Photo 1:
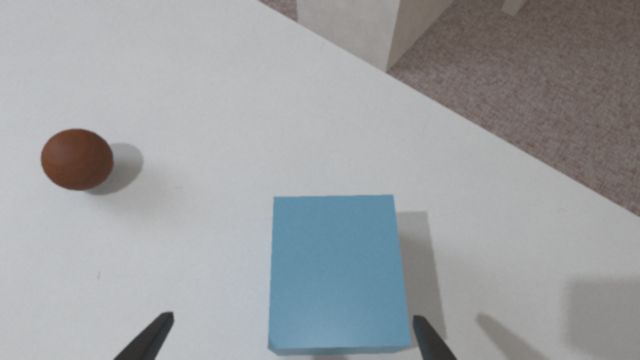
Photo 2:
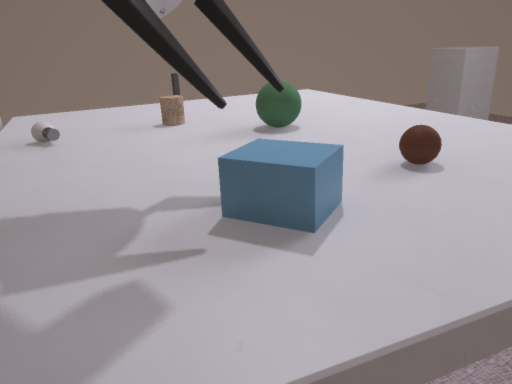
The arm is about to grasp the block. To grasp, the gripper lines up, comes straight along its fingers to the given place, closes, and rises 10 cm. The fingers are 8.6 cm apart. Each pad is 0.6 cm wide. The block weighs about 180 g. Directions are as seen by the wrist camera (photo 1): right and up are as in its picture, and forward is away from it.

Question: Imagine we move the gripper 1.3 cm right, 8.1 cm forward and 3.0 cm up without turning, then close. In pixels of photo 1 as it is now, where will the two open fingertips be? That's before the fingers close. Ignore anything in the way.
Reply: [250, 214] and [402, 216]

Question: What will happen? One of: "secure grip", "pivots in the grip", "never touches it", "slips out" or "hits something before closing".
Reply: secure grip
